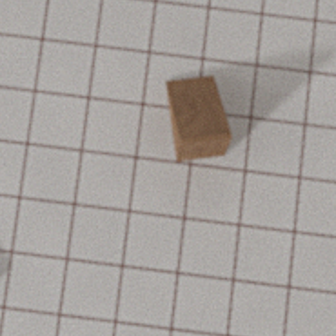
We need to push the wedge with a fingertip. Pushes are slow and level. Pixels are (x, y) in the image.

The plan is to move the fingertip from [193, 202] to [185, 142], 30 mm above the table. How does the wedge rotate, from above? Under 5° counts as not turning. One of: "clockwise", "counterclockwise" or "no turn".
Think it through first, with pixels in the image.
In the image, it goes mostly up.
The center of mass is at [198, 123]. Projected to the push's height, it's at [200, 116].
The push's line passes left of the center of mass.
Pushing up, left of the center of mass, turns it clockwise.
Answer: clockwise
